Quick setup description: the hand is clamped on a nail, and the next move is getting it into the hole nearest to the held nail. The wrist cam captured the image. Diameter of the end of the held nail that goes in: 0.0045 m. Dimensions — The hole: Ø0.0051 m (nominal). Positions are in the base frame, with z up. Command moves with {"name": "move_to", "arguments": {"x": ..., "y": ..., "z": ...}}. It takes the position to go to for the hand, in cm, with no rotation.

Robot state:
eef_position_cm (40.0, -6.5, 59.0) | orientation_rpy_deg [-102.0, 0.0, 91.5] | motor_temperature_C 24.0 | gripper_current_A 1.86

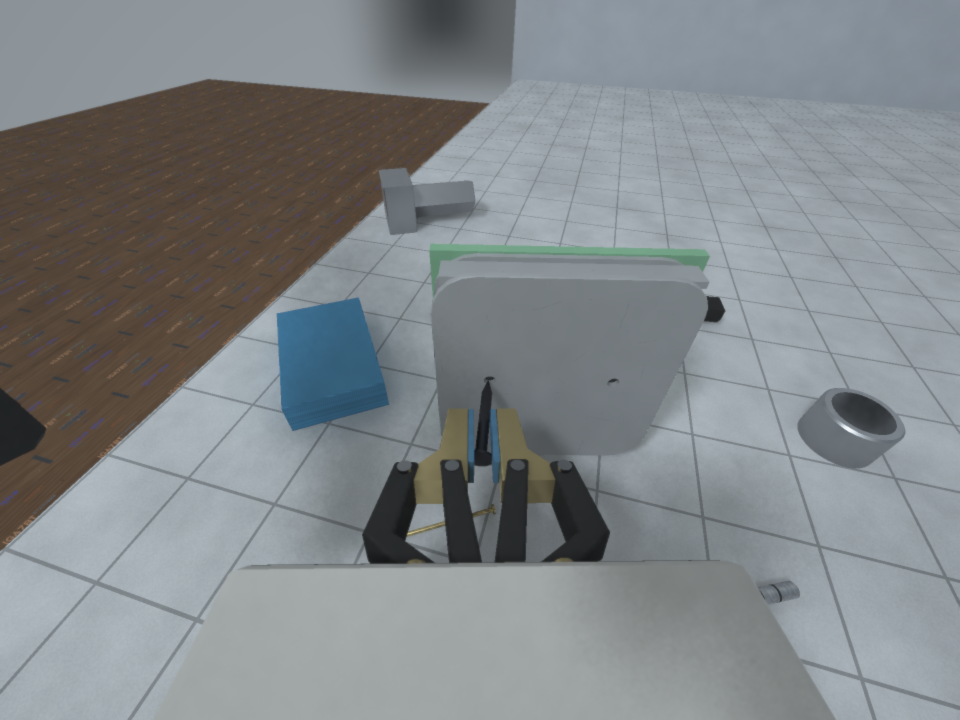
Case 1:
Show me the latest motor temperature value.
24.0 C
